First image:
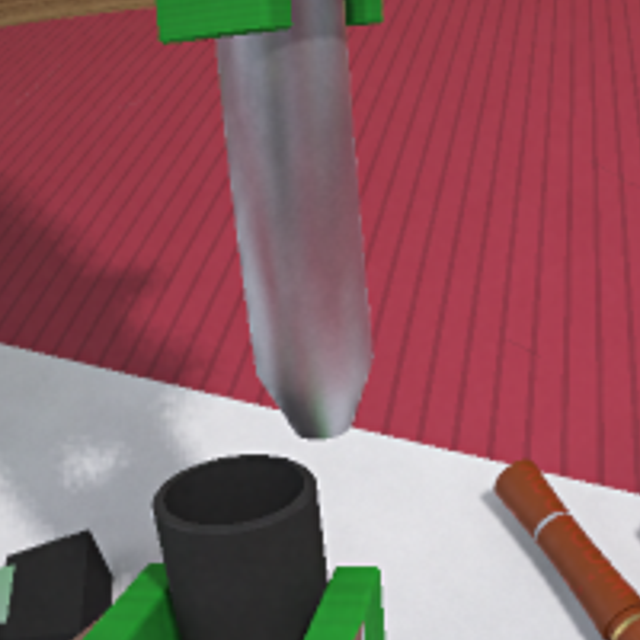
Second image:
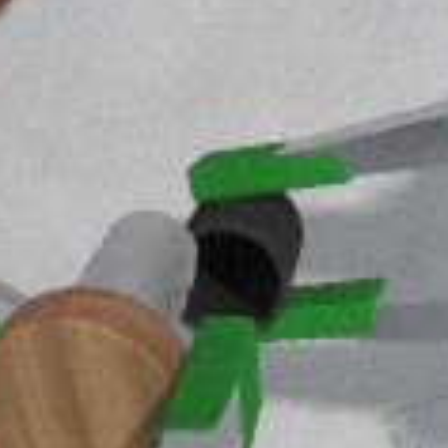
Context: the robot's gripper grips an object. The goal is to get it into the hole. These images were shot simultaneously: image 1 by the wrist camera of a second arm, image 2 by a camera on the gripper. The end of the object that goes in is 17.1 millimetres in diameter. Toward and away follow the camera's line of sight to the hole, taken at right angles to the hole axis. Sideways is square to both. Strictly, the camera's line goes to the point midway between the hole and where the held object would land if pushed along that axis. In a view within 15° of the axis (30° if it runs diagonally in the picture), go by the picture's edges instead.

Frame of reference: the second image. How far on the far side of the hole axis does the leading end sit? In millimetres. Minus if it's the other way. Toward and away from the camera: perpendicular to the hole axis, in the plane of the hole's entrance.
-3.6
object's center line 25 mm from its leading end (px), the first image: (303, 264)
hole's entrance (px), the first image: (233, 489)
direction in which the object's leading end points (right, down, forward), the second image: [-0.06, -0.24, 0.97]
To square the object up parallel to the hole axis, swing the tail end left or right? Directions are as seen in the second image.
left
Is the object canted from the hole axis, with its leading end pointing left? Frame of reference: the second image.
yes
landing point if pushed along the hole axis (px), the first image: (326, 460)
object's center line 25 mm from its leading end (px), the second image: (135, 286)
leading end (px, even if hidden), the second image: (157, 238)
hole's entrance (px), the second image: (225, 282)
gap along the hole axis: 5.7 mm
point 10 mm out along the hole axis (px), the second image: (217, 301)
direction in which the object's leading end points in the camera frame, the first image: [0.03, 0.88, 0.47]
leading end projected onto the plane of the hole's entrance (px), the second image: (164, 229)
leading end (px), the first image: (323, 426)
